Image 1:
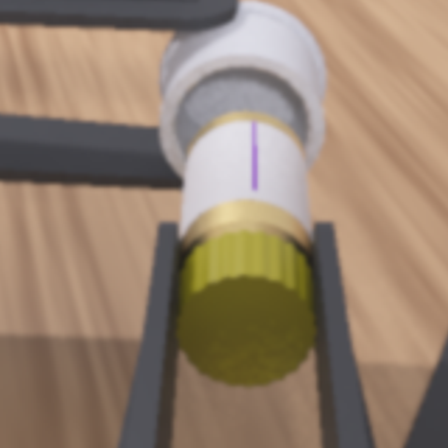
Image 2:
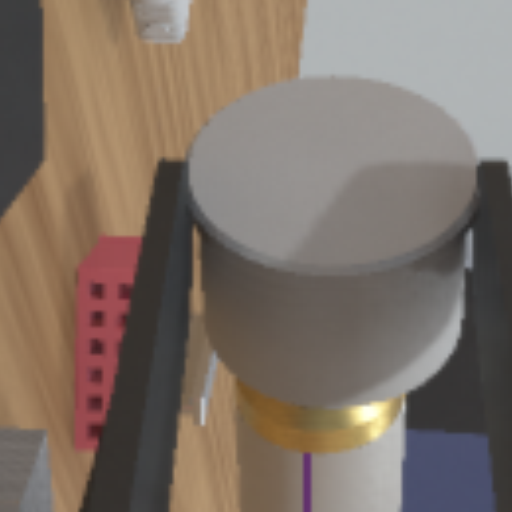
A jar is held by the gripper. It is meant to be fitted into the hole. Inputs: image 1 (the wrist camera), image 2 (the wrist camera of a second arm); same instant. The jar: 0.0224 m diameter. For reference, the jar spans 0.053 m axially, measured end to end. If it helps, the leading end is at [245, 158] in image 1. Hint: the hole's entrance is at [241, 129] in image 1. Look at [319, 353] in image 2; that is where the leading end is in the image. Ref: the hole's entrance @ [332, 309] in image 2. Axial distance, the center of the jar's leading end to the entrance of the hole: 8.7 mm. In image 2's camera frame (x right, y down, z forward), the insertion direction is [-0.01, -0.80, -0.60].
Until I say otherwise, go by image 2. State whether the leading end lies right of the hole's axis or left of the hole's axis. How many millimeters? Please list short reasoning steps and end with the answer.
Leading end at [319, 353], hole at [332, 309]
Gap along the axis ≈ 8.7 mm
Pushed straight in, it lands at [319, 305]
Its miss has a component of 13.2 px left
Scale that way ≈ 7.97 px/mm
Offset = 13.2 / 7.97 = 1.7 mm
Answer: Left, 1.7 mm
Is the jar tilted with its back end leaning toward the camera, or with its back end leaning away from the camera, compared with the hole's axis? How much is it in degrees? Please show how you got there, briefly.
Leading end at [319, 353]
30 mm back along its center line: [319, 502]
If it were straight, that would be at [320, 503]
The difference has a component of 0.8 px away from the camera
At about 5.84 px/mm, that's 0.8 / 5.84 = 0.1 mm
Its back end leans asin(0.1 / 30) = 0° that way
Answer: 0°
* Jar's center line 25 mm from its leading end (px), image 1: [246, 230]
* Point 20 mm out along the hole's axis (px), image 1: [241, 181]
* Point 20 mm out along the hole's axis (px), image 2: [332, 417]
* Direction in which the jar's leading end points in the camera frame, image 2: [-0.01, -0.80, -0.60]
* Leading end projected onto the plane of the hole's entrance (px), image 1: [245, 136]
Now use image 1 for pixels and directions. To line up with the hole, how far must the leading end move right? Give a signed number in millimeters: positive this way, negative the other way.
-0.8
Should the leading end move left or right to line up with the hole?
Left
